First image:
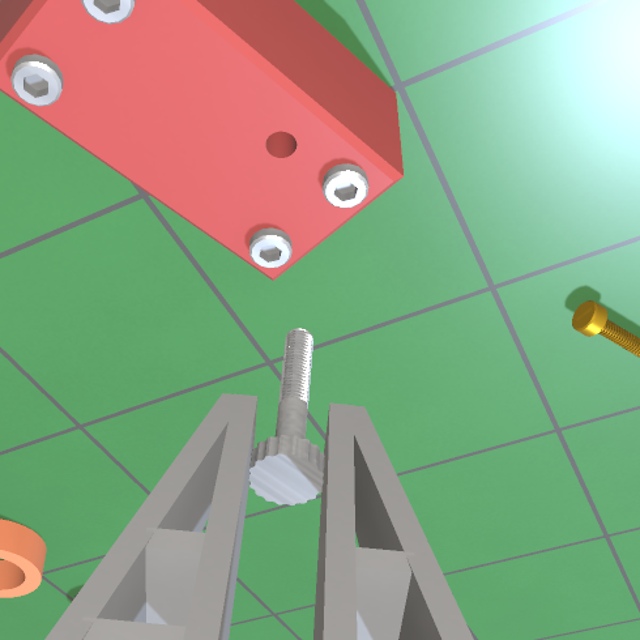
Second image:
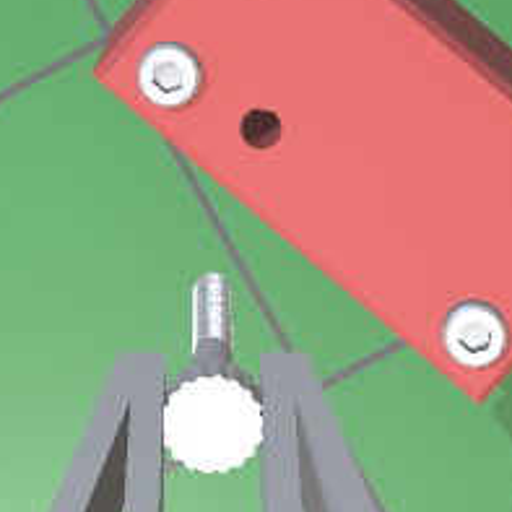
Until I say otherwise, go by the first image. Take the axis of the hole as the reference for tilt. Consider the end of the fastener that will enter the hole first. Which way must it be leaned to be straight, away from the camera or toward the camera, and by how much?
Toward the camera, 5.4°
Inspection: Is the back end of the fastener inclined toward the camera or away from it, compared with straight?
The back end is inclined 5.4° toward the camera.
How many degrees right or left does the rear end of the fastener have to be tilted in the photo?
3.5° right.
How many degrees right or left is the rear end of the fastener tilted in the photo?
3.5° left.
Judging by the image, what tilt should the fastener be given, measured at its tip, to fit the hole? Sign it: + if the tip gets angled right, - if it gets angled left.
-3.5°
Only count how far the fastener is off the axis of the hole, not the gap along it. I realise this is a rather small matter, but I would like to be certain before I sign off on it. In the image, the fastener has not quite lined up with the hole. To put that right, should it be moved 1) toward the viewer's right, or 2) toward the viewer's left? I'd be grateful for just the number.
2
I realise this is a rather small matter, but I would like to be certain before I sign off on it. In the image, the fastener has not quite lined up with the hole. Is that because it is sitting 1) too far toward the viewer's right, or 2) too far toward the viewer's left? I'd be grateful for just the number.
1
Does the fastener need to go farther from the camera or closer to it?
Farther from the camera, by 2 mm.
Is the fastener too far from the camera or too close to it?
Too close to the camera, by 2 mm.
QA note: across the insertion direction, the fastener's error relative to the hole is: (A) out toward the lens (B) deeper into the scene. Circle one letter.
A
